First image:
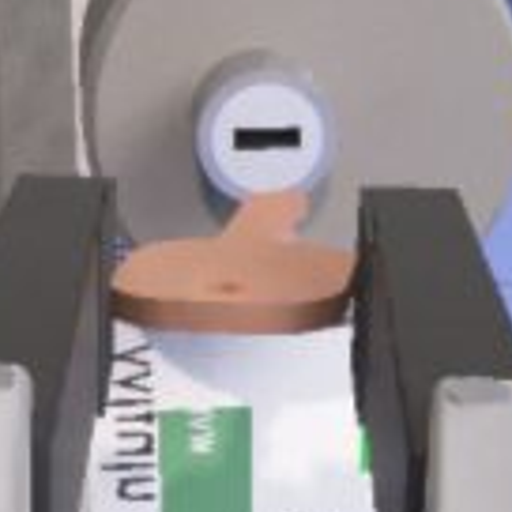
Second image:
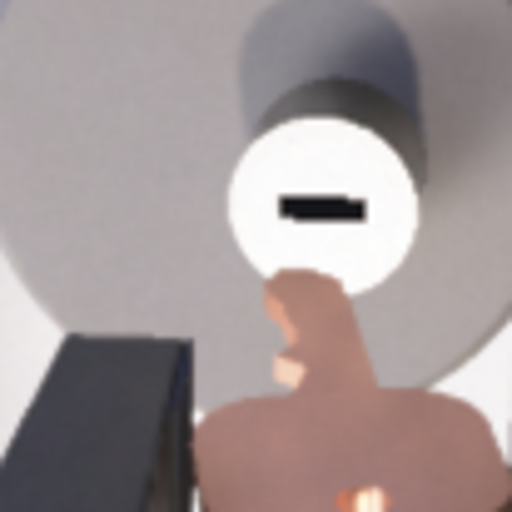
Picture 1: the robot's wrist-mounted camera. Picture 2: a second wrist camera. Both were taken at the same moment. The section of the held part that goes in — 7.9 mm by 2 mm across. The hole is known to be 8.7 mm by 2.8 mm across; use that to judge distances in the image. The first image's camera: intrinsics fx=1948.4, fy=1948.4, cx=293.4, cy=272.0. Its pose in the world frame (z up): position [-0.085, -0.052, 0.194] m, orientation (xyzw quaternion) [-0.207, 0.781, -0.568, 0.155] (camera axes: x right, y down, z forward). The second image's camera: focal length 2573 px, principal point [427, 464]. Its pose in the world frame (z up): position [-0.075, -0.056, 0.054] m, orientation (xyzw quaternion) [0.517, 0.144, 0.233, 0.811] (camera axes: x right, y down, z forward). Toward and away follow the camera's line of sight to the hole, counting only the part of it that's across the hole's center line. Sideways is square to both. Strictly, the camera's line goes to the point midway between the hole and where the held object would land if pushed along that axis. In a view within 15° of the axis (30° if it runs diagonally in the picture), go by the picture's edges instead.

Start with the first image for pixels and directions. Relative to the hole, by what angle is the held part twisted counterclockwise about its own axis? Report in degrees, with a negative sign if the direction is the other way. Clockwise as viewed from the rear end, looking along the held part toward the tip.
-1
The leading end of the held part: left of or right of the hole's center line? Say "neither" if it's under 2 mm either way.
neither
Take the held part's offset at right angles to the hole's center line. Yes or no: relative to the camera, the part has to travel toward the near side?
Yes
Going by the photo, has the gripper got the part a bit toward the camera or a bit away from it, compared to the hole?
A bit away from the camera, 1.5 mm.
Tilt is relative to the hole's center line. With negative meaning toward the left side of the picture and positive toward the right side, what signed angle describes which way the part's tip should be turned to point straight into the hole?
-12°
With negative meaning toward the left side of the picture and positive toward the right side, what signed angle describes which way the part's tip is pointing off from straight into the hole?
+12°
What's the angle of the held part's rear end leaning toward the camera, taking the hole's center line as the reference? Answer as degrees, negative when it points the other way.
8
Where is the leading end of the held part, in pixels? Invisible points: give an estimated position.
[286, 198]
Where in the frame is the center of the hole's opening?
[267, 138]
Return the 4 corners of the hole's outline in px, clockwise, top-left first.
[232, 128], [301, 126], [301, 148], [232, 150]
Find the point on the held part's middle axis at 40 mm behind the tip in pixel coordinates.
[229, 293]
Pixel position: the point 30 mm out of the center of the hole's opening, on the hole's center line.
[295, 203]
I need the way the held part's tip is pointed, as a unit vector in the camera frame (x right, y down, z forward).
[0.13, -0.26, 0.96]
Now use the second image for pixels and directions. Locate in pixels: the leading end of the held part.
[291, 277]
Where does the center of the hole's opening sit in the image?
[322, 208]
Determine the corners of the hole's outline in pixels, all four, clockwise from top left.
[276, 193], [368, 195], [369, 223], [277, 221]
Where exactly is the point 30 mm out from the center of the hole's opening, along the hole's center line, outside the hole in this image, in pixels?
[279, 329]
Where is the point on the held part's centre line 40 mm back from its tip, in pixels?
[356, 497]
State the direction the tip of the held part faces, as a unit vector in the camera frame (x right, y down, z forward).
[-0.16, -0.46, 0.87]
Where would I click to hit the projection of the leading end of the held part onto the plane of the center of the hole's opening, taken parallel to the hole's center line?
[323, 192]
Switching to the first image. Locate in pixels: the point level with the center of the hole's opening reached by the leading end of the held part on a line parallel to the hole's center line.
[266, 151]
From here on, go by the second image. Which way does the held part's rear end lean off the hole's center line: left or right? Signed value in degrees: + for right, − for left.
14
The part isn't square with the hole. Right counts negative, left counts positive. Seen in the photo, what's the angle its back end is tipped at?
-14°
